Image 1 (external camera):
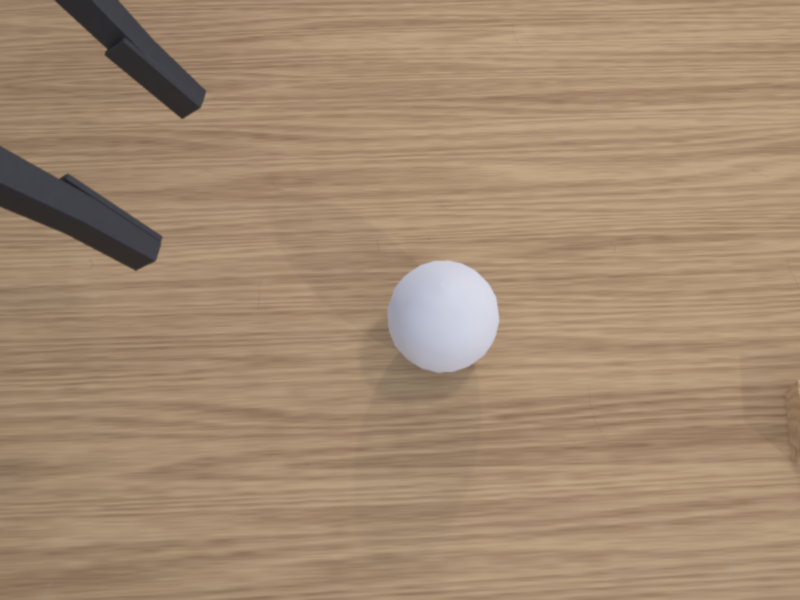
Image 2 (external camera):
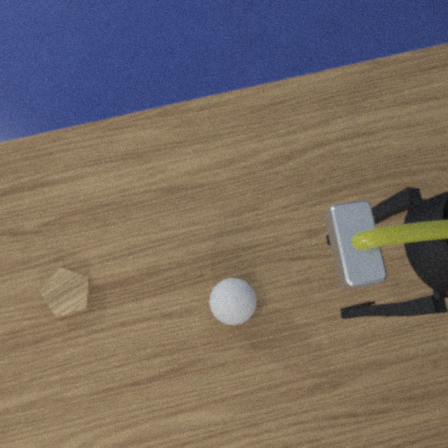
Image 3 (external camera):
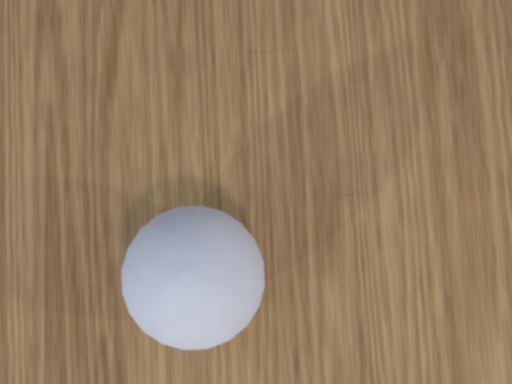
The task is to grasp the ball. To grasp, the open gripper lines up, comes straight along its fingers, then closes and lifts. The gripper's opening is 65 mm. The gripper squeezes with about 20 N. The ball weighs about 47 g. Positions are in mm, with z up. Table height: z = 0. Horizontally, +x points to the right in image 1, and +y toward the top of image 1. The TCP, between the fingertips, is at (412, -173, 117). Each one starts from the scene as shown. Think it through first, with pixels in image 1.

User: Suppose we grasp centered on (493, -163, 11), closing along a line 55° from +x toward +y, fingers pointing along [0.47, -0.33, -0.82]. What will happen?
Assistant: Open fingertips: (353, 349) and (426, 261)
Their height above the table: 11 mm
Way in: clear.
Between the pads: nothing. They close 2 mm to the side of it.
Answer: The fingers miss it, and close on air.

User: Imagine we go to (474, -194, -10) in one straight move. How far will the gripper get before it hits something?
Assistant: Path of the gripper's tip: (173, 173) to (355, 377)
Height above the table: 117 mm to -10 mm
After 128 mm, a finger hits the table at (324, 430).
Answer: About 128 mm
